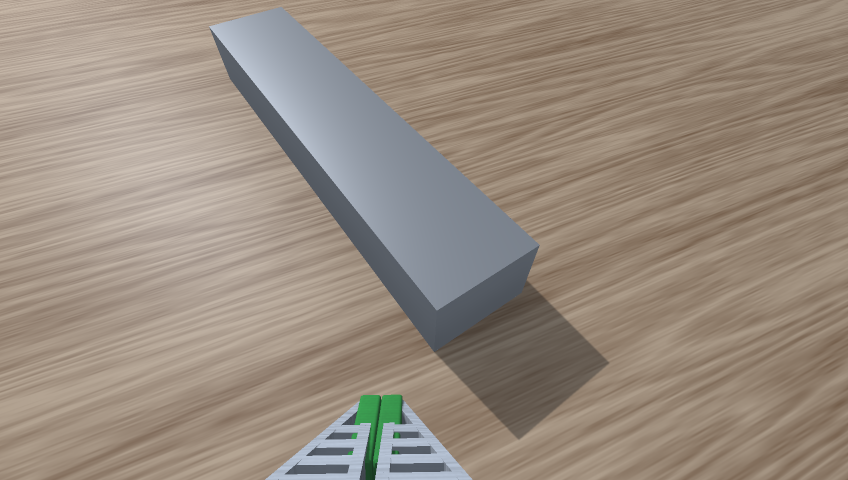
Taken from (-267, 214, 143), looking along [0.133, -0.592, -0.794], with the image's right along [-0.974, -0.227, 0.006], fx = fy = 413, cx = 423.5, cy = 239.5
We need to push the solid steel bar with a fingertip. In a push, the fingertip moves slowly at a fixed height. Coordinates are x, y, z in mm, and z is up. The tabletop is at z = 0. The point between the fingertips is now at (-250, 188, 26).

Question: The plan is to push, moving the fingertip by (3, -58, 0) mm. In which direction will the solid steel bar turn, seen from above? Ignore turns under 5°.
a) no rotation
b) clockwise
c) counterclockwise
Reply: c

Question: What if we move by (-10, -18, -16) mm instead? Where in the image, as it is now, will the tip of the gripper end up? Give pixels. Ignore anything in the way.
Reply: (433, 379)

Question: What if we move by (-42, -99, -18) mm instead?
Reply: (543, 217)

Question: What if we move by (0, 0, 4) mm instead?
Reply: (381, 414)

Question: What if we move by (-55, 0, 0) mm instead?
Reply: (594, 471)

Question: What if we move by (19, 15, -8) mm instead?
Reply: (301, 466)

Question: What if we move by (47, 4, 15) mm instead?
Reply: (191, 373)

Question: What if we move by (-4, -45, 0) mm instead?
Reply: (434, 281)
